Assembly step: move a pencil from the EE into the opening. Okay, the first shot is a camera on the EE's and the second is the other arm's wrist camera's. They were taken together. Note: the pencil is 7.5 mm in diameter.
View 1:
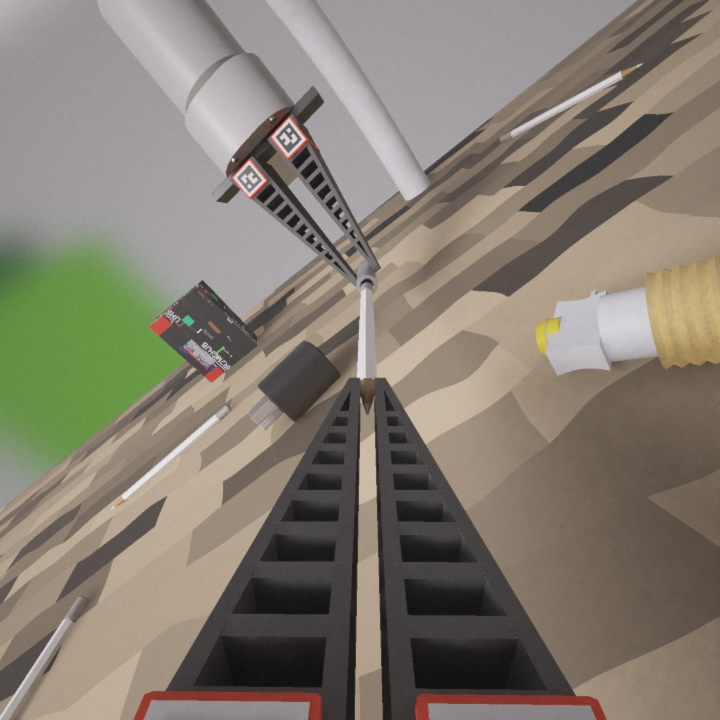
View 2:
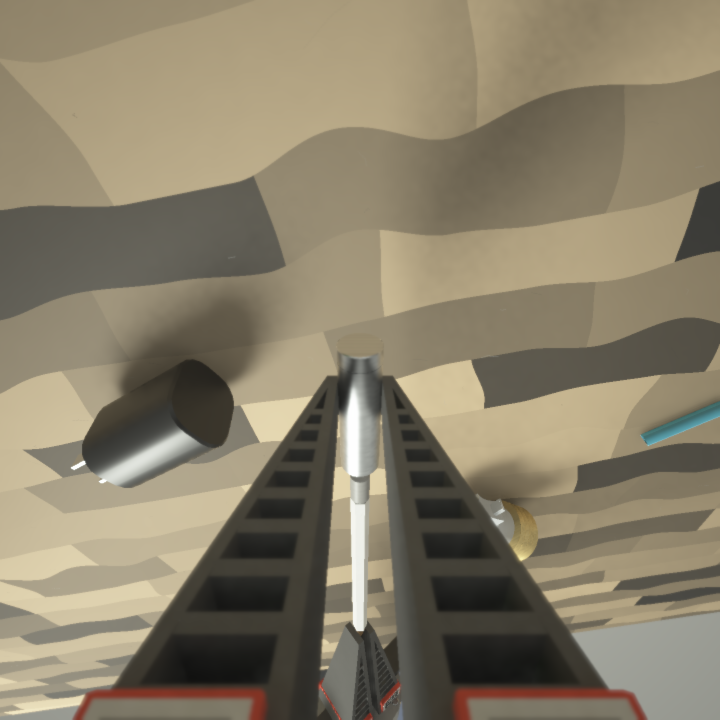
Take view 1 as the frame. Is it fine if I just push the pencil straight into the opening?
Yes. It's lined up and straight, so slide it straight in.
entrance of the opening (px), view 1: [366, 285]
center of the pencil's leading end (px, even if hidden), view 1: [366, 288]
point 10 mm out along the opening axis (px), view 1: [366, 289]
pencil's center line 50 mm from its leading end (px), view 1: [367, 313]
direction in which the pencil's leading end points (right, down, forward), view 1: [0.01, -0.42, 0.91]
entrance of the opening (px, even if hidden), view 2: [359, 461]
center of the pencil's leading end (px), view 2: [359, 472]
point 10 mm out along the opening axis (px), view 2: [359, 479]
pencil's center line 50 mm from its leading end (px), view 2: [359, 547]
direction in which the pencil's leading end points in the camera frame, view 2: [0.00, -0.82, -0.57]
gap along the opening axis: 6 mm
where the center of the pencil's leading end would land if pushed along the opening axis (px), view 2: [359, 461]
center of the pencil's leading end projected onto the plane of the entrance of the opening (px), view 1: [366, 285]

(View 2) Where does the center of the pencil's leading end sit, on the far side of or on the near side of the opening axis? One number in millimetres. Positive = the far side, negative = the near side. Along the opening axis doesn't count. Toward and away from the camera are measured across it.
0

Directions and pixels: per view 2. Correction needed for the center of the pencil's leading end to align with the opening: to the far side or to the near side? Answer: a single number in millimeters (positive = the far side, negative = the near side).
0
